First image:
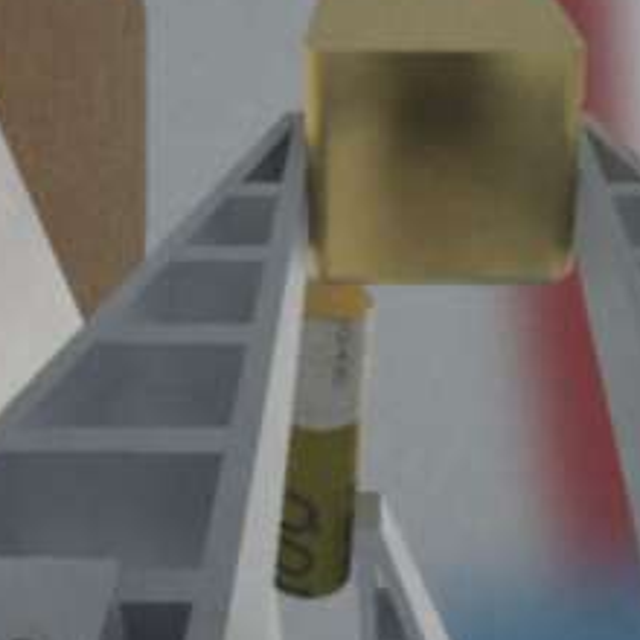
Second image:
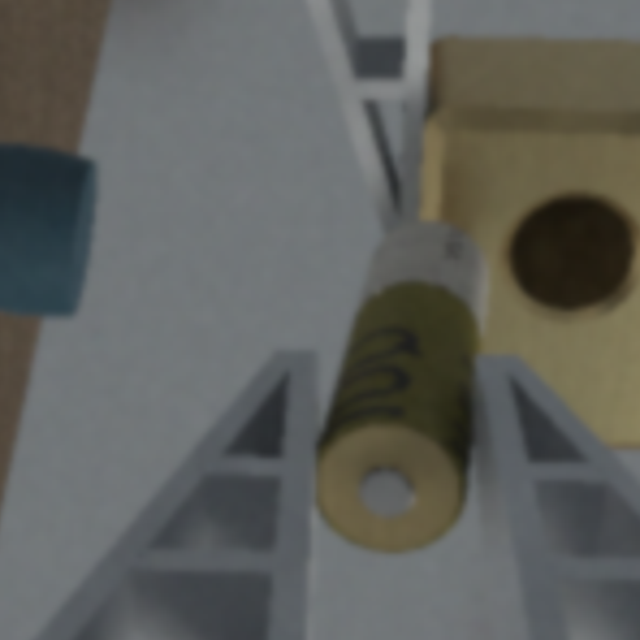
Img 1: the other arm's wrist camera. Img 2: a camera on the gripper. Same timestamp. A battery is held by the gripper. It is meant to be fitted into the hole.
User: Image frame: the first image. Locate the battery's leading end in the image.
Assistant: [326, 296]
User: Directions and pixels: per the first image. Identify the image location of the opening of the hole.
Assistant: [447, 232]
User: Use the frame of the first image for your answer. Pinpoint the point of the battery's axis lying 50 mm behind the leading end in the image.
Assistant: [308, 569]
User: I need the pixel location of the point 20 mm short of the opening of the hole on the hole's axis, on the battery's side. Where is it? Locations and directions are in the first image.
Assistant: [445, 350]
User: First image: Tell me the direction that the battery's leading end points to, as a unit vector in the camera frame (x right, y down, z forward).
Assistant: [0.07, -0.95, -0.31]
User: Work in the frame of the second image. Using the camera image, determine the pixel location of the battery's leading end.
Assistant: [428, 275]
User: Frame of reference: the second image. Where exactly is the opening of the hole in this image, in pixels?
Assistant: [572, 258]
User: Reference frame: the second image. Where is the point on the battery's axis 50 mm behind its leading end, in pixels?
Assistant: [387, 488]
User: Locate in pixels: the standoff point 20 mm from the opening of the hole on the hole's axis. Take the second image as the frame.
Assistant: [588, 330]
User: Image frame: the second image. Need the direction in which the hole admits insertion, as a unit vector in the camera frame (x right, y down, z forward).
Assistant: [0.06, -0.48, 0.87]
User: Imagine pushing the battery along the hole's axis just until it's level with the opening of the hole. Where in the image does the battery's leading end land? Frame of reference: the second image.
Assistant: [428, 242]
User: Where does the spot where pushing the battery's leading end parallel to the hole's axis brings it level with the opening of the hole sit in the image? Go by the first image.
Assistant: [324, 236]
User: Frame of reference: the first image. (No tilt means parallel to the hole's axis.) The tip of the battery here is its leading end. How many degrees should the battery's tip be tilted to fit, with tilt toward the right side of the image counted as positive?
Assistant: -4.7°
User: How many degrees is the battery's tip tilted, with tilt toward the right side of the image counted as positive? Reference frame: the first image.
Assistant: 4.7°
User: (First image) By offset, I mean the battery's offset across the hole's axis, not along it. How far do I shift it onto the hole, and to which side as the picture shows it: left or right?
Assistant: 18 mm to the right
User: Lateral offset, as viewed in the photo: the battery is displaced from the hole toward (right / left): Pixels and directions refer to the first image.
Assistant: Left
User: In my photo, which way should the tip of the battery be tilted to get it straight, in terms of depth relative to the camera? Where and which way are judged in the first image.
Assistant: Toward the camera
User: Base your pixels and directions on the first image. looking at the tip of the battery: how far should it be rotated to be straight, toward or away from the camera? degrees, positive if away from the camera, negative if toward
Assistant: -2.0°
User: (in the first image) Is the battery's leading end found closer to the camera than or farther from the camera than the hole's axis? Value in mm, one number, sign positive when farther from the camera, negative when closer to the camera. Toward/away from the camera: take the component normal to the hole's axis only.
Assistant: -1
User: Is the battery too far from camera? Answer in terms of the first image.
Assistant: No
